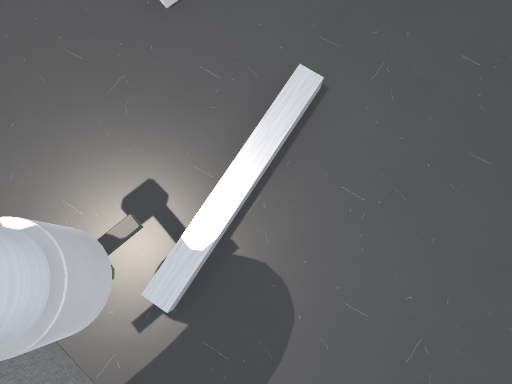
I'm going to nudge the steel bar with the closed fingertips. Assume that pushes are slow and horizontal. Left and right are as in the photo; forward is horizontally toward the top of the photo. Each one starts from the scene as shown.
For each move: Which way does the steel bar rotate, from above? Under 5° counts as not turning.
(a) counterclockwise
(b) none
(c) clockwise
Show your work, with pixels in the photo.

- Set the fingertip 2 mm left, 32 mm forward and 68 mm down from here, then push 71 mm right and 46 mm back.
Center of mass: (238, 182)
Path: (134, 238) to (209, 290)
Looking along the push, its line passes 97 mm right of the center of mass.
Pushing on the right turns it counterclockwise.
Answer: a

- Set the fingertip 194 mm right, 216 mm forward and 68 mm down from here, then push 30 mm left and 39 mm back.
Center of mass: (238, 182)
Path: (336, 58) to (308, 94)
The line of the push goes through the center of mass.
That leaves almost no lever to turn it.
Answer: b

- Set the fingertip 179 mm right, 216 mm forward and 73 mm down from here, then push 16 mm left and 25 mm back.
Center of mass: (238, 182)
Path: (321, 61) to (306, 83)
The line of the push goes through the center of mass.
That leaves almost no lever to turn it.
Answer: b

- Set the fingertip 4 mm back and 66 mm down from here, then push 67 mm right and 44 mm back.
Center of mass: (238, 182)
Path: (132, 279) to (205, 330)
Looking along the push, its line passes 127 mm right of the center of mass.
Pushing on the right turns it counterclockwise.
Answer: a

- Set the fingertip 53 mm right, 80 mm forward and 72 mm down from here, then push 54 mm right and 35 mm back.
Center of mass: (238, 182)
Path: (195, 189) to (251, 224)
Looking along the push, its line passes 27 mm right of the center of mass.
Pushing on the right turns it counterclockwise.
Answer: a
